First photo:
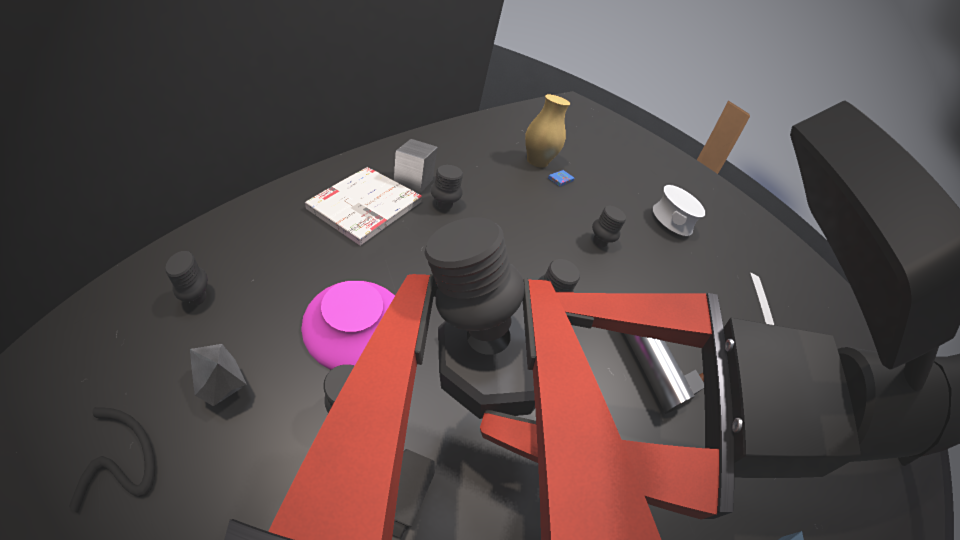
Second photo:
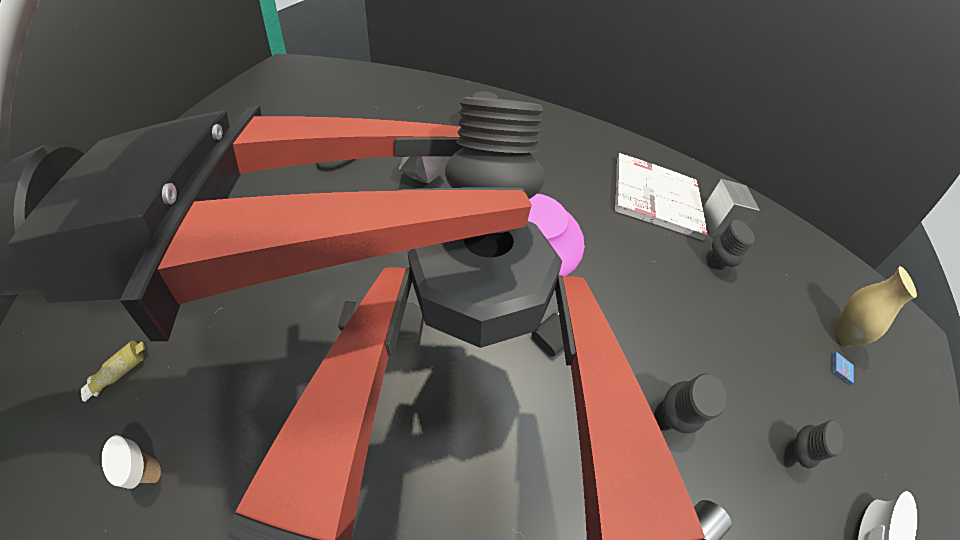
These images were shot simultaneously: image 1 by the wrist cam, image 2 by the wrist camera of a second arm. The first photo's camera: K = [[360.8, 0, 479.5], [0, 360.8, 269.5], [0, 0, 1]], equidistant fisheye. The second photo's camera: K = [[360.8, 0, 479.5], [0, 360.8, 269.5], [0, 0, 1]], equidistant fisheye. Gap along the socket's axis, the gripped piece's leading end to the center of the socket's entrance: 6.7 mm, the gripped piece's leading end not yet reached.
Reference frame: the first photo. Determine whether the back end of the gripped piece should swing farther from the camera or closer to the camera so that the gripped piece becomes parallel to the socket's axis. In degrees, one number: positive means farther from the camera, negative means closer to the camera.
-6
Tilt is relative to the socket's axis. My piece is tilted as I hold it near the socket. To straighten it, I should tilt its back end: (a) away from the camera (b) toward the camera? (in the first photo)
b
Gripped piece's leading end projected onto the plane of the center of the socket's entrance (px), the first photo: [488, 335]
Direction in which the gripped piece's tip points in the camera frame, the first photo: [0.23, 0.76, 0.61]
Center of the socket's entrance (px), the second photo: [488, 239]
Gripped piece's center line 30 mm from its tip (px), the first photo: [467, 255]
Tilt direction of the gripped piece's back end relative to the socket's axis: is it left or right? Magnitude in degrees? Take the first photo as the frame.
Left, 16°
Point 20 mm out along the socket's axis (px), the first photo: [492, 300]
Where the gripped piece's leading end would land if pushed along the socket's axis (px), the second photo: [489, 239]
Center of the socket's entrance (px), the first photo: [488, 335]
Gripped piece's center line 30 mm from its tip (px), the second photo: [499, 122]
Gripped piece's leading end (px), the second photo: [490, 223]
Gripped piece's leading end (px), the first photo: [489, 324]
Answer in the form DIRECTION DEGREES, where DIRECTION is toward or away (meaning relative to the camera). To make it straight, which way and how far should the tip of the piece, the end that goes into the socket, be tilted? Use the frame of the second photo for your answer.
away 17
